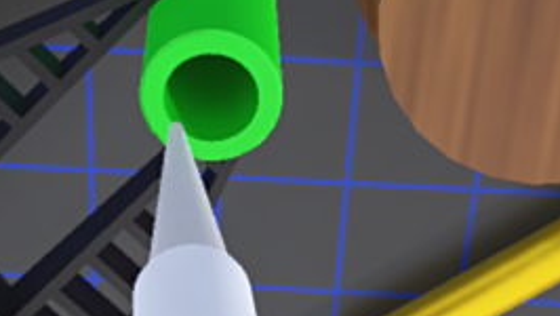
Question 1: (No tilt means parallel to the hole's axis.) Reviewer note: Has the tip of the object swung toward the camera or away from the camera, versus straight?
The tip has swung 10° away from the camera.
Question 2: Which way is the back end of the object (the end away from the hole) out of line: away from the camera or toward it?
Toward it
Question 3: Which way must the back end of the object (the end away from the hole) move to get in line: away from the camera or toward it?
Away from the camera
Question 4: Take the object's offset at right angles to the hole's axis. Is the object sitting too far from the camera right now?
Yes
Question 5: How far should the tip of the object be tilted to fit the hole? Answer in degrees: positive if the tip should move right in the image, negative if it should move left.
+3°
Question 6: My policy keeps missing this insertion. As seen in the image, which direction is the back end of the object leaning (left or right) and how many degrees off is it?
Right, 3 degrees
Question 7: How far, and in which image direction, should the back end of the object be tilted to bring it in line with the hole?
3° to the left
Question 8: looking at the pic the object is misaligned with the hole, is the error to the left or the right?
to the left
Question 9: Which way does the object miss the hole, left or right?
left
